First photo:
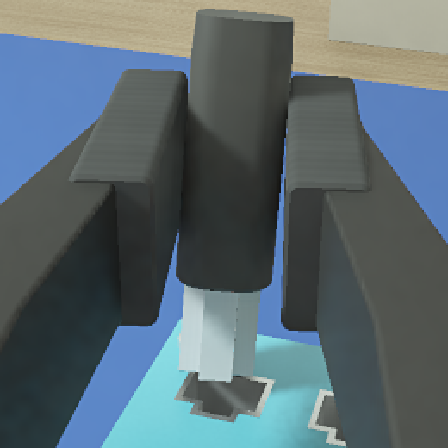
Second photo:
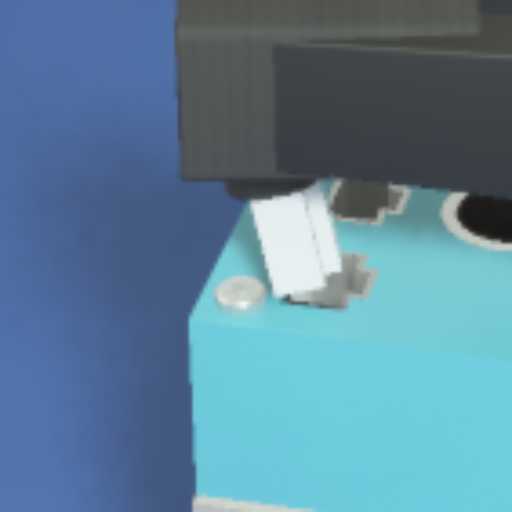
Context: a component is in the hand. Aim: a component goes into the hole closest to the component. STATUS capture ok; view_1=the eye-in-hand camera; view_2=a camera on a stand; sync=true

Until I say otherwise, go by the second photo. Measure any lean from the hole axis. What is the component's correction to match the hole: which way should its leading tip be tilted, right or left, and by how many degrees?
Left, 12 degrees
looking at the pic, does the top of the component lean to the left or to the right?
left
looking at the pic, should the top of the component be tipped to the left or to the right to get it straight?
right
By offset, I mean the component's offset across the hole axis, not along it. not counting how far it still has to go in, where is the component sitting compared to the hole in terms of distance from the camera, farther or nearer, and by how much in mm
nearer, 1.5 mm
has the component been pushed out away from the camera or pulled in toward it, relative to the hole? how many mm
pulled in toward the camera, 1.5 mm
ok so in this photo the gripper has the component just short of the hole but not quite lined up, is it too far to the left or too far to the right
too far to the left
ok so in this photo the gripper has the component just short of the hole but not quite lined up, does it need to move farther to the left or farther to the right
farther to the right
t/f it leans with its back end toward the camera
false
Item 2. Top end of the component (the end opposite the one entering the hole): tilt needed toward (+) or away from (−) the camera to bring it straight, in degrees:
3°
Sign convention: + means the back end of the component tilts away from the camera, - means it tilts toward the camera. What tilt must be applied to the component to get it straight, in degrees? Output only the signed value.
-3
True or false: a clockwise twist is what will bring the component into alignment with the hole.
True
